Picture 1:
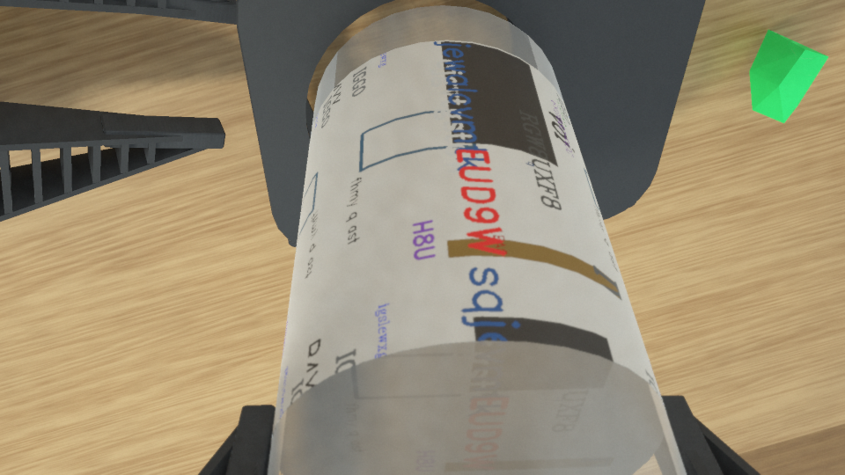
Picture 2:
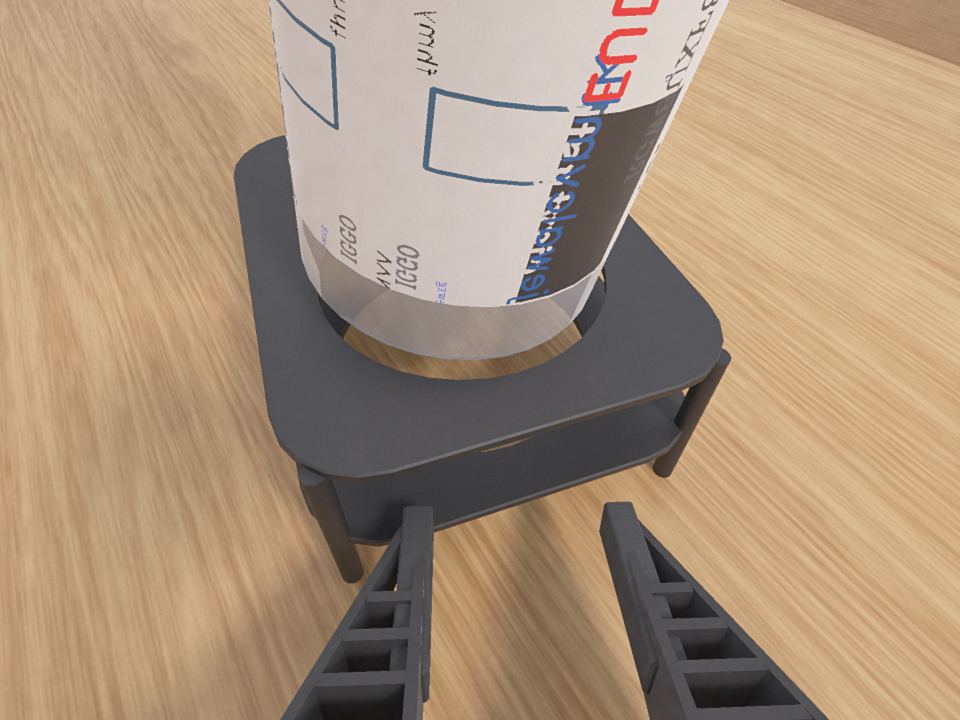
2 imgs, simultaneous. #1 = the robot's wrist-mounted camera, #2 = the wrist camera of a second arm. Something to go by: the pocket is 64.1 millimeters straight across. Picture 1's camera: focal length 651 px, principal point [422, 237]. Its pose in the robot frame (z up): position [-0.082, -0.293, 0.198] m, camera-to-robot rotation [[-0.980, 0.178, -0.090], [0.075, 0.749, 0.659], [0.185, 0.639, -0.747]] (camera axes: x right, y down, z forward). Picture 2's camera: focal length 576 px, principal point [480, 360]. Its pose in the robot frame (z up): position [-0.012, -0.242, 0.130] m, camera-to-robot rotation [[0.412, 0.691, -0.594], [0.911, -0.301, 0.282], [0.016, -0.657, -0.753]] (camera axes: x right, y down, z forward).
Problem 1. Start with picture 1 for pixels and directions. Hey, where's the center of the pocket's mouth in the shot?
[426, 113]
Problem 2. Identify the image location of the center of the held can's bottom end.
[437, 116]
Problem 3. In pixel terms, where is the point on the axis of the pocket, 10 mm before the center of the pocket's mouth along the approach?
[433, 132]
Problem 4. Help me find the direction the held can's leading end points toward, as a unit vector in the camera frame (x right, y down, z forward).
[-0.04, -0.72, 0.69]
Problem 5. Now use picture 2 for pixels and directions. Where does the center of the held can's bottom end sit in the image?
[451, 246]
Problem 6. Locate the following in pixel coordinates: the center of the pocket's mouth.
[462, 268]
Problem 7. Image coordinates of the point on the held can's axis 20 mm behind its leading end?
[463, 169]
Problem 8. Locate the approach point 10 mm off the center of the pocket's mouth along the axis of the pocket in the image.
[462, 231]
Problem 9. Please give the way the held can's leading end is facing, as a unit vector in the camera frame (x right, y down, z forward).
[-0.16, 0.57, 0.81]
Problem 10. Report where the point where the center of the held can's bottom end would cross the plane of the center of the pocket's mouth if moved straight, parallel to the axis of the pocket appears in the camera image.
[451, 265]
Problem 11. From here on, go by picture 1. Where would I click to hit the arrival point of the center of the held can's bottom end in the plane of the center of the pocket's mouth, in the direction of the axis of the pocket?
[433, 106]
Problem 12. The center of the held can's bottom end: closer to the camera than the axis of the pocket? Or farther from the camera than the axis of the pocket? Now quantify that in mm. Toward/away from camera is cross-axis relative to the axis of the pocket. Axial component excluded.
1.2 mm closer
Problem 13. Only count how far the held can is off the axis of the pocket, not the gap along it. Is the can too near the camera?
Yes
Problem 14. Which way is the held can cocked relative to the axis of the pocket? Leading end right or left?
Right
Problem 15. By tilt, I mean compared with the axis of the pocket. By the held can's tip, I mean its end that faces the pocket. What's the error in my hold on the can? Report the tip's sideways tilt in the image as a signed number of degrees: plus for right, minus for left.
10°
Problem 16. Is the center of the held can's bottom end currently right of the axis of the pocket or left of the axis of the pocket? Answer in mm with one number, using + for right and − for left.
2.4
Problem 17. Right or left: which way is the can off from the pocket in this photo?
It's off to the right.
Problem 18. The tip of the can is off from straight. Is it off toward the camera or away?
toward
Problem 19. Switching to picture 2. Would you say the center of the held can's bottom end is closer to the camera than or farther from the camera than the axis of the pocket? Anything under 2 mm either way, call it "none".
none
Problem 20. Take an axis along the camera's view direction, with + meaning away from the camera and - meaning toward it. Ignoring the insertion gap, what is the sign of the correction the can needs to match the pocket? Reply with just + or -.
-
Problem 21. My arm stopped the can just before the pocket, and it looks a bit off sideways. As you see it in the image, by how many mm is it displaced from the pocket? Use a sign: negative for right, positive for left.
+2.4 mm
